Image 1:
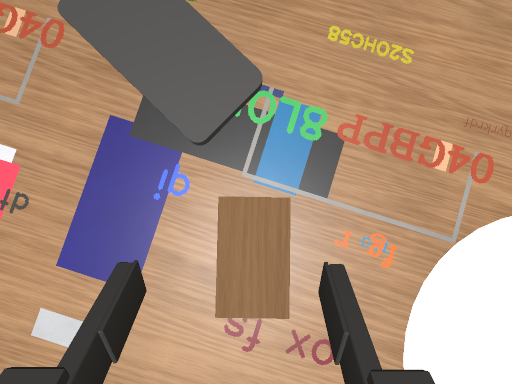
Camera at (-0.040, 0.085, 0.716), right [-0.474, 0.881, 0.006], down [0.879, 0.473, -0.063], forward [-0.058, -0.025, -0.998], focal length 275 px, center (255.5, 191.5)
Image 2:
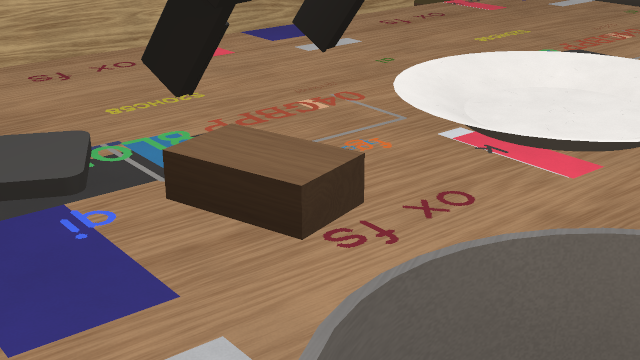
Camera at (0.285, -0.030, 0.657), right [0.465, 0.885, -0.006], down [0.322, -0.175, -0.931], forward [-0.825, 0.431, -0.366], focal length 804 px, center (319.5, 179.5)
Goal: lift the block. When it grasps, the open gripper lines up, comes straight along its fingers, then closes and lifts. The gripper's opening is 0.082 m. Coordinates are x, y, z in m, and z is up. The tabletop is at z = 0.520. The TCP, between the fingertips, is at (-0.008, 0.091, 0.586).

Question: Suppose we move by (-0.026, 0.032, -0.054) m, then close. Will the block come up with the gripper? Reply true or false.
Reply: false

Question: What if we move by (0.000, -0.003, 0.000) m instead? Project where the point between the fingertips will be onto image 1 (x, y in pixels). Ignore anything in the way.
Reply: (225, 272)

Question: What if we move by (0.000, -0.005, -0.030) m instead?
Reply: (228, 259)

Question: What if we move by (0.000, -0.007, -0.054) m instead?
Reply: (229, 251)

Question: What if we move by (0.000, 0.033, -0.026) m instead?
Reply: (289, 294)
